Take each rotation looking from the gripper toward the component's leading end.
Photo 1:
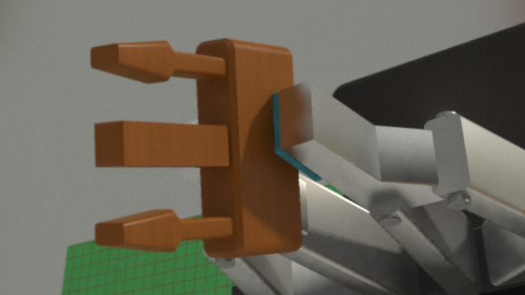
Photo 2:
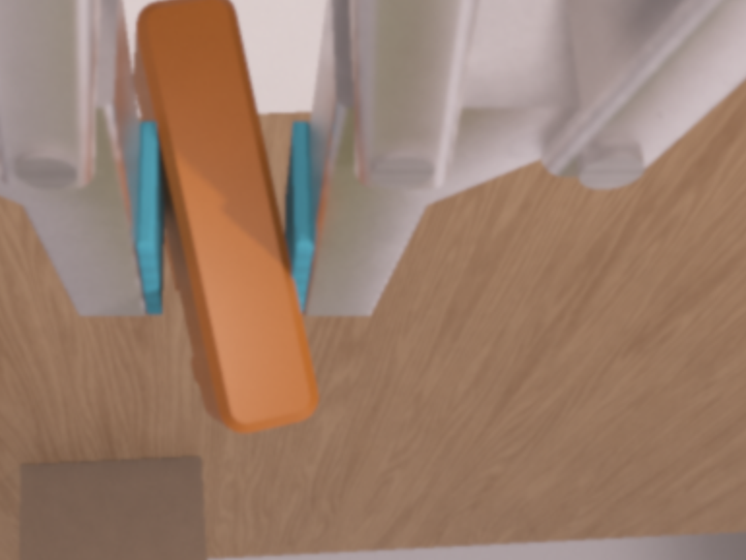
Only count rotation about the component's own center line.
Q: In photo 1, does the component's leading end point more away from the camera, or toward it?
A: Toward

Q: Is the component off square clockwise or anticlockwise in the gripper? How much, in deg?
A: 12° anticlockwise

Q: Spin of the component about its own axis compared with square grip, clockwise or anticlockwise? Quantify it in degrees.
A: 12° anticlockwise
